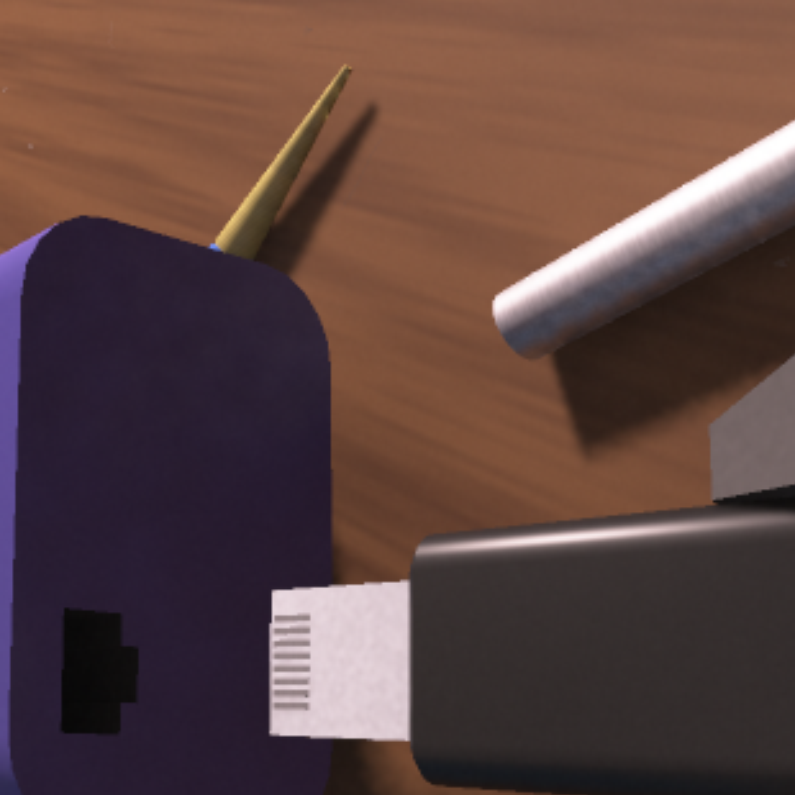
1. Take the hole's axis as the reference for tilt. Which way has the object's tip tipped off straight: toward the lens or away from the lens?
Toward the lens, by 6°.

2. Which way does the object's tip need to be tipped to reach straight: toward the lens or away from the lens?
Away from the lens, by 6°.
